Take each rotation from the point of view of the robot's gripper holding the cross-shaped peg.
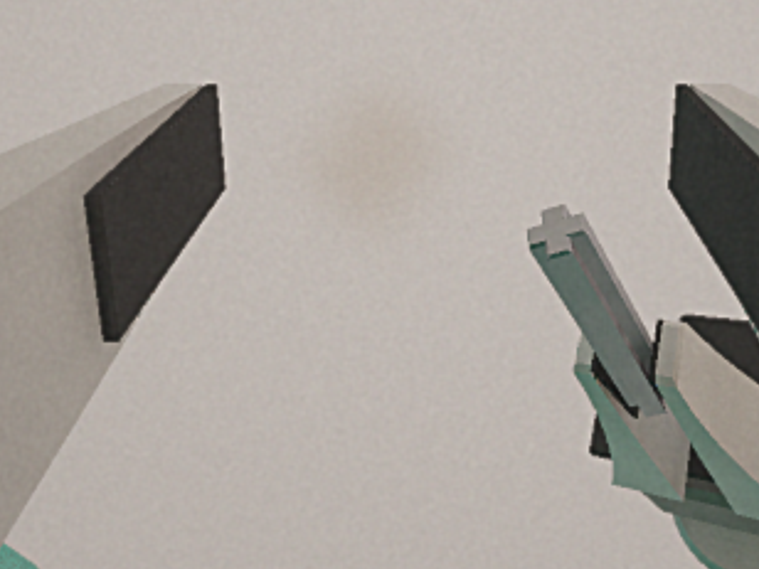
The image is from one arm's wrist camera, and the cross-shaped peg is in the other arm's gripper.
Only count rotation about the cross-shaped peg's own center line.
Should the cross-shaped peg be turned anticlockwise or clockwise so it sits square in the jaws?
Anticlockwise
